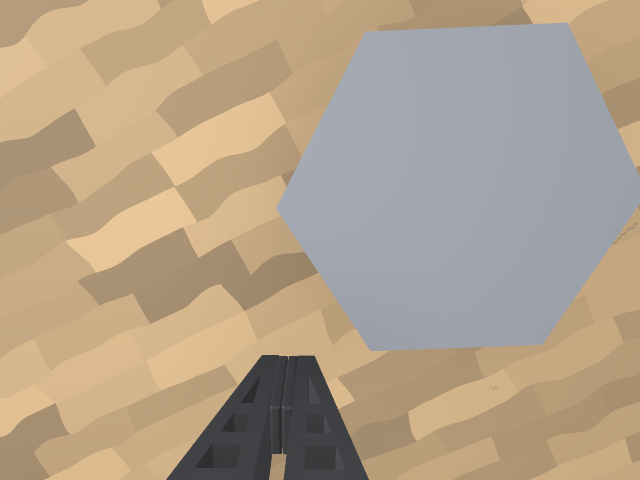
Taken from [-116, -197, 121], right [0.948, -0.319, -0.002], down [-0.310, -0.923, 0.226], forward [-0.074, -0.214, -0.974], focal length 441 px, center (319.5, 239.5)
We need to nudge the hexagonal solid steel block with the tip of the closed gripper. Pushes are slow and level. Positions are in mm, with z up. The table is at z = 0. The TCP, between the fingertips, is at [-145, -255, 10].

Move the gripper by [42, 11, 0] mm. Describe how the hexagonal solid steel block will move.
It slides, and turns counterclockwise by about 20° (seen from above).

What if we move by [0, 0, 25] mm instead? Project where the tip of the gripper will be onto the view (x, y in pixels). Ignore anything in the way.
[280, 435]

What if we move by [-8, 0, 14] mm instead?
[254, 416]

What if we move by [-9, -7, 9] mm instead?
[262, 427]
